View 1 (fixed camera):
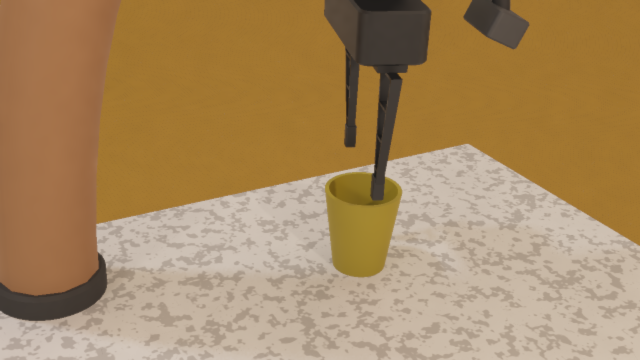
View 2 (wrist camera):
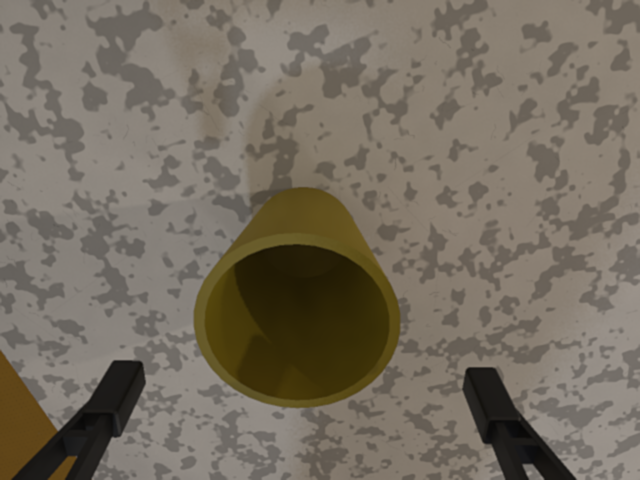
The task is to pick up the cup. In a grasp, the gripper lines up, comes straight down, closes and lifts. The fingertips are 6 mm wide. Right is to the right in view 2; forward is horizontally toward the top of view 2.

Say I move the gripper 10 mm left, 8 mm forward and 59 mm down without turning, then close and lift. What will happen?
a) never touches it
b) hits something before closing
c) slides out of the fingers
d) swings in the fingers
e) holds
e

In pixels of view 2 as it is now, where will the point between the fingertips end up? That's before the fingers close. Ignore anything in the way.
[283, 259]
